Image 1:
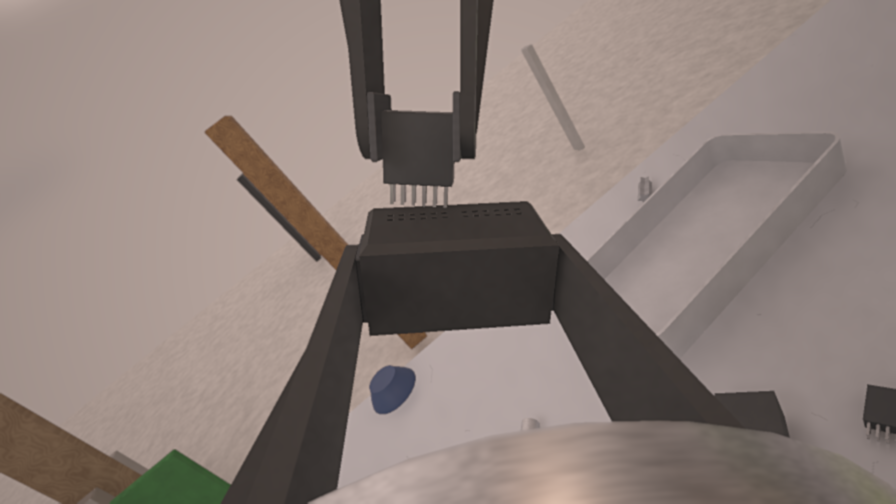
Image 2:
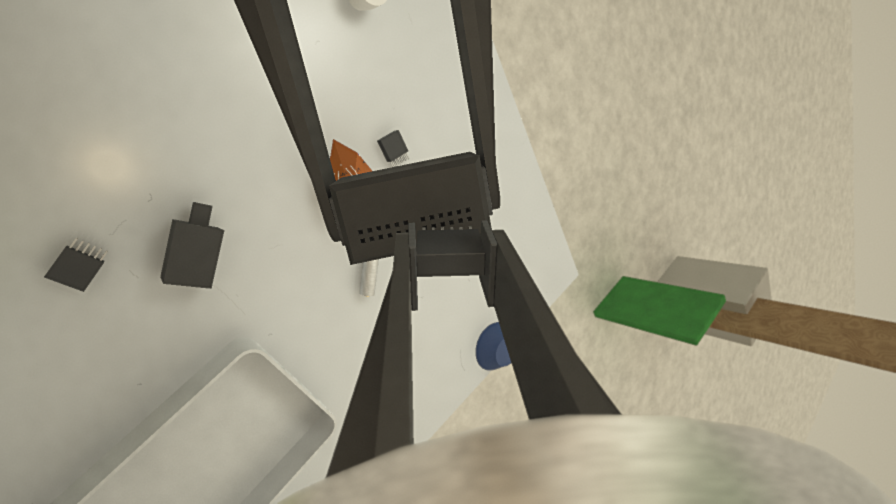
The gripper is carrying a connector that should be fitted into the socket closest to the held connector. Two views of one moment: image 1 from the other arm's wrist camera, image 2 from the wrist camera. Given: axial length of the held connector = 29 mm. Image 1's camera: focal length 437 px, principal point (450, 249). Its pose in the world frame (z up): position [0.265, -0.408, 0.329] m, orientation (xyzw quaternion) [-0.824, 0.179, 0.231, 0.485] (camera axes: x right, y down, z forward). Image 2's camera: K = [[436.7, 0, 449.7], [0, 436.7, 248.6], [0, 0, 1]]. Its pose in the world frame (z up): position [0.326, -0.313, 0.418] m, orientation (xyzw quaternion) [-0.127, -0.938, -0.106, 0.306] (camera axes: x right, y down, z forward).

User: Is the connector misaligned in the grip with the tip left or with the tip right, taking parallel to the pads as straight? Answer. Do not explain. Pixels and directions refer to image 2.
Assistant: Right
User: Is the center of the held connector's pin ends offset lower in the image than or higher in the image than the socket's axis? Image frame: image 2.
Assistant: Lower
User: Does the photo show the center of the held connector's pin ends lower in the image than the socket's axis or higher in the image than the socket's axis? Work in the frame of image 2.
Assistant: Lower
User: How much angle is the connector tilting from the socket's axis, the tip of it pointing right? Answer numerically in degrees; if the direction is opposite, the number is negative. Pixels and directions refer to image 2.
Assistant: 2
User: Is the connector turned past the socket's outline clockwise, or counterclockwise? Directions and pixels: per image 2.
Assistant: clockwise
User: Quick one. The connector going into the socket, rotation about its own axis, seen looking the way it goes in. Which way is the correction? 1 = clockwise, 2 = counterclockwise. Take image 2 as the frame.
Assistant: 2
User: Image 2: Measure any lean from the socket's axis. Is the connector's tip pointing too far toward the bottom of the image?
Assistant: No
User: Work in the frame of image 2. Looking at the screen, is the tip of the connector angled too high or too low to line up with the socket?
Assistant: Too high
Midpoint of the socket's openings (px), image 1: (417, 216)
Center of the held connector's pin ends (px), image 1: (419, 204)
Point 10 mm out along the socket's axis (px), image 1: (416, 186)
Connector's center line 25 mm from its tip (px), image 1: (419, 125)
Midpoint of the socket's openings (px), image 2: (446, 219)
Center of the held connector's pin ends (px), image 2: (447, 232)
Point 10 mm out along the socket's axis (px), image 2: (448, 224)
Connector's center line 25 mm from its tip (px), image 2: (450, 260)
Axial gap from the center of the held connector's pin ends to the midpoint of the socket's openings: 2.1 mm
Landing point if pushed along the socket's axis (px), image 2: (446, 231)
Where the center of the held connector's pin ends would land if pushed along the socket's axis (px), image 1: (419, 210)
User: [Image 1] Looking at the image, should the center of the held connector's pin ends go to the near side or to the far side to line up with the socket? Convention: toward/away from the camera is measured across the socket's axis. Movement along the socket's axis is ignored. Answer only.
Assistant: Near side
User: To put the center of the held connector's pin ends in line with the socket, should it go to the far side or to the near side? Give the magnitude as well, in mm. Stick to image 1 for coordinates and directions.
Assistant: Near side, 4.8 mm
